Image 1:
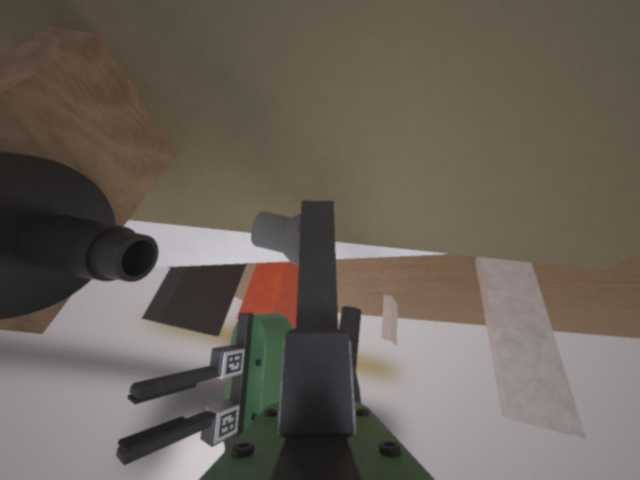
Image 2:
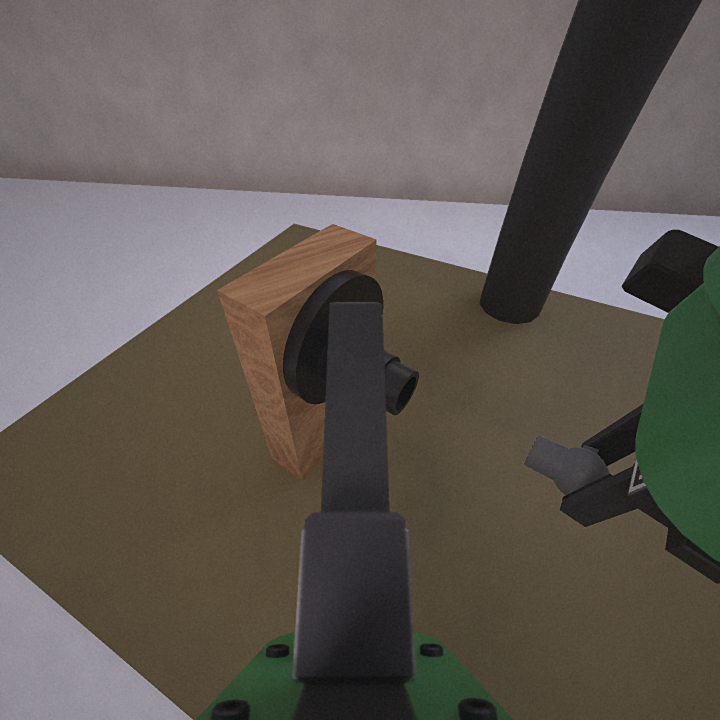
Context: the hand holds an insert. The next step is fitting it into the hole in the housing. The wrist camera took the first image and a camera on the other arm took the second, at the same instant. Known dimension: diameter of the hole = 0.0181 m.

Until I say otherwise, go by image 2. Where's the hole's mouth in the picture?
(406, 393)
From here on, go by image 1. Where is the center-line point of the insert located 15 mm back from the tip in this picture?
(291, 236)
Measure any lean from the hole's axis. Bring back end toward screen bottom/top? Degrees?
Toward screen top, 3°
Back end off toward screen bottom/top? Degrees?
Toward screen bottom, 3°
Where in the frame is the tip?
(258, 228)
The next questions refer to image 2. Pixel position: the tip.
(530, 449)
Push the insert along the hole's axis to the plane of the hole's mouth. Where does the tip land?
(422, 391)
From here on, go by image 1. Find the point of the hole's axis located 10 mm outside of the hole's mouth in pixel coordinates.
(158, 262)
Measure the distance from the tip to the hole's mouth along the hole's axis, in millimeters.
58.9 mm
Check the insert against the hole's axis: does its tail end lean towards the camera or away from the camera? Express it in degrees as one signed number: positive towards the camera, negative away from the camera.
1
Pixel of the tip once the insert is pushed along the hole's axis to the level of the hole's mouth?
(133, 205)
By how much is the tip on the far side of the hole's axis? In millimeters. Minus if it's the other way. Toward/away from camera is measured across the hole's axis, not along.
-11.5
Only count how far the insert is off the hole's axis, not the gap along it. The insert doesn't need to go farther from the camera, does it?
Yes, it does.
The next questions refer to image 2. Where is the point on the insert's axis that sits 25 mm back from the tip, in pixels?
(588, 477)
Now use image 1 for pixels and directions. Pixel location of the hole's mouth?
(139, 258)
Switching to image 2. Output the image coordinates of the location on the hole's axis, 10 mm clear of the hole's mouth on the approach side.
(424, 403)
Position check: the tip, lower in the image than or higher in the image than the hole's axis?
higher
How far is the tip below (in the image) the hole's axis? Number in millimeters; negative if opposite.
-4.6
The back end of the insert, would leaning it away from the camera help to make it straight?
Yes
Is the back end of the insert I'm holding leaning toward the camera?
Yes.
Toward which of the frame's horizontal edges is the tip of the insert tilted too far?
Toward the bottom edge
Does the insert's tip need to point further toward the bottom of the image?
No
